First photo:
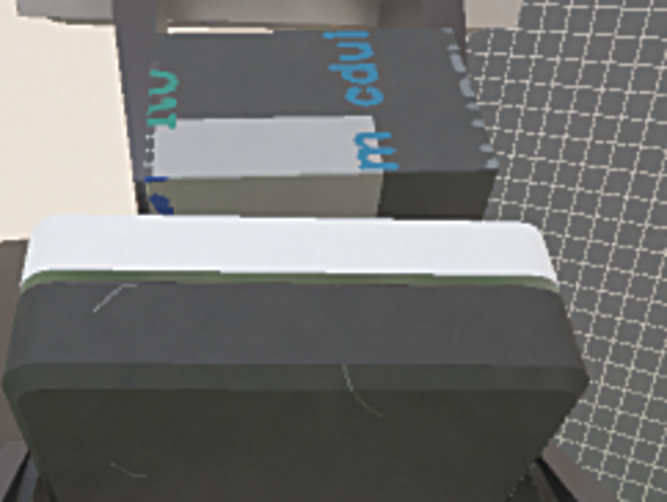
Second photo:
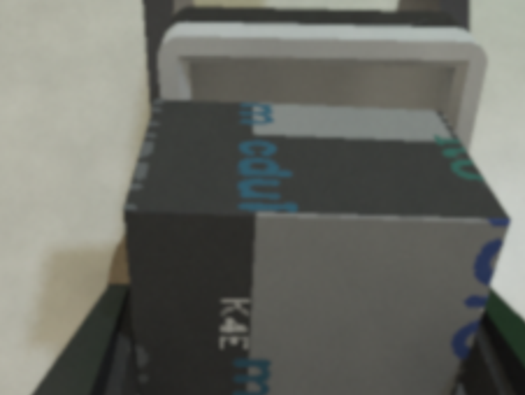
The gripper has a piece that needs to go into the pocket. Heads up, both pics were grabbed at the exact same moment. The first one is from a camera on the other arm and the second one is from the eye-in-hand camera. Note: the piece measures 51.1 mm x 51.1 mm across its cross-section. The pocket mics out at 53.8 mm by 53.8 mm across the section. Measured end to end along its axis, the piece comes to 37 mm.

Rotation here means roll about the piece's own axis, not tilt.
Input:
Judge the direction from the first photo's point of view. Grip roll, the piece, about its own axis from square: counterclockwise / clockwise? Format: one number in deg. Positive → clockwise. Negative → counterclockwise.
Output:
-2
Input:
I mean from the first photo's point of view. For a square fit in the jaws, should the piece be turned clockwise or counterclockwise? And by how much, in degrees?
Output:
2° clockwise
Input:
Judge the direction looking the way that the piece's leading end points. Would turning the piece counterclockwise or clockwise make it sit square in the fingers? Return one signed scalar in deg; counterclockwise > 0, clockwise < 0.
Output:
2
